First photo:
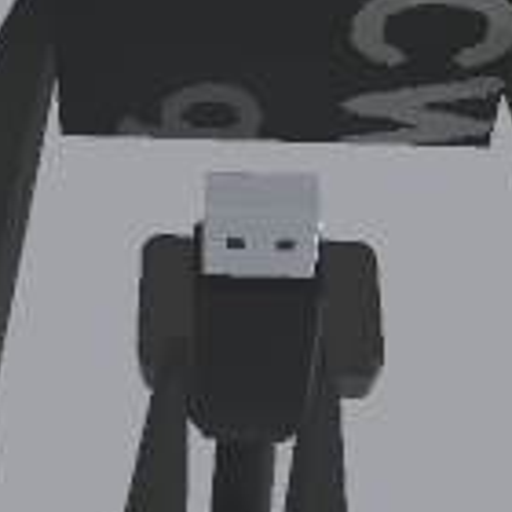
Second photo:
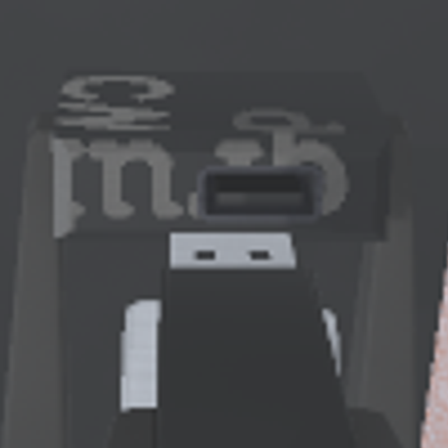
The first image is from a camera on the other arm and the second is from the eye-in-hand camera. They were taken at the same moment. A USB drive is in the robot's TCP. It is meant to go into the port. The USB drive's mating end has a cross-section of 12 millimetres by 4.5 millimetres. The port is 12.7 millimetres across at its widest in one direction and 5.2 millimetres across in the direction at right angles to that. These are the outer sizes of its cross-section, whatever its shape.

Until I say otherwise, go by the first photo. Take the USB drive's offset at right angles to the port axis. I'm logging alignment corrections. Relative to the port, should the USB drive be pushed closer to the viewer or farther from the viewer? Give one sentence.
It should be pushed closer to the viewer.
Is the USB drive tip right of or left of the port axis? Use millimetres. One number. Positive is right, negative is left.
+4.3
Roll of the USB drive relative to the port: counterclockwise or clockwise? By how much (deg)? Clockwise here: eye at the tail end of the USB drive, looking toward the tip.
0.0°
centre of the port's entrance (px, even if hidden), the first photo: (225,90)
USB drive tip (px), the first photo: (262,191)
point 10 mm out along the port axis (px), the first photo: (222,154)
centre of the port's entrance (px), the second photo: (260,193)
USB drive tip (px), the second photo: (229,252)
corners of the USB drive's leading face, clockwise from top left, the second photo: (169,230), (289,231), (287,273), (169,272)
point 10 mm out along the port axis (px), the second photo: (267,229)
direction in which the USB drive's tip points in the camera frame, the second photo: [-0.01, -0.24, 0.97]
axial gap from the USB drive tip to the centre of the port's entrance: 17.1 mm
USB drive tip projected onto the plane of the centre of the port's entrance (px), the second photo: (221,188)
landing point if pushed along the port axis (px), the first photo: (270,86)
